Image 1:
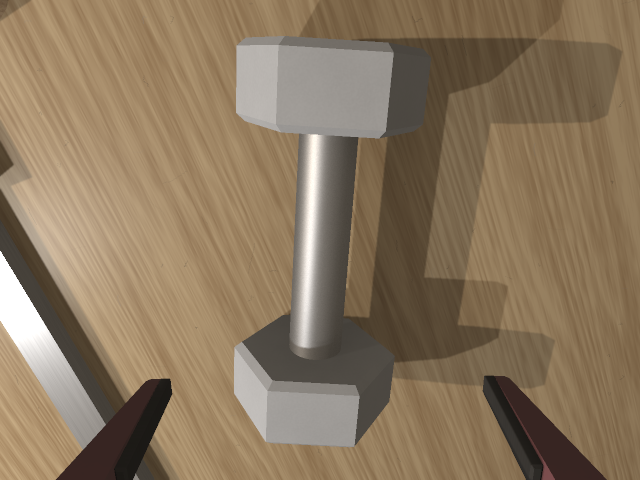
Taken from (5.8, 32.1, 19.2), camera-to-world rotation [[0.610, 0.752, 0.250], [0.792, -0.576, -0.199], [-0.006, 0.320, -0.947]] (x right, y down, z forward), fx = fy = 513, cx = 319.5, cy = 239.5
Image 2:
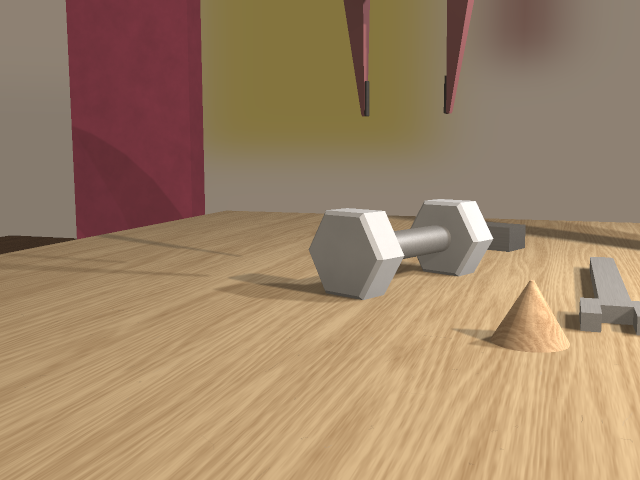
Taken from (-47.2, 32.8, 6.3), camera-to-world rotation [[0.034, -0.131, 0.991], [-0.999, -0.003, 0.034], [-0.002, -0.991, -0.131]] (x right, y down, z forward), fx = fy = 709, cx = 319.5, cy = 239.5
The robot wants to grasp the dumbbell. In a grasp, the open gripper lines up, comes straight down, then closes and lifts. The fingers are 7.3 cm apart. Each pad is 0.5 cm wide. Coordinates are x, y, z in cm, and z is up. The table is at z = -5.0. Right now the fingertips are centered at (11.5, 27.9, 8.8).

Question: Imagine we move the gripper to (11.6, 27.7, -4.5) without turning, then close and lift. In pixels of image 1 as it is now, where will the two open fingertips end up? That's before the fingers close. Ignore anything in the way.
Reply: (248, 226) and (399, 224)

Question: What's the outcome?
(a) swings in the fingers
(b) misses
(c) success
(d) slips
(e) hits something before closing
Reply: c
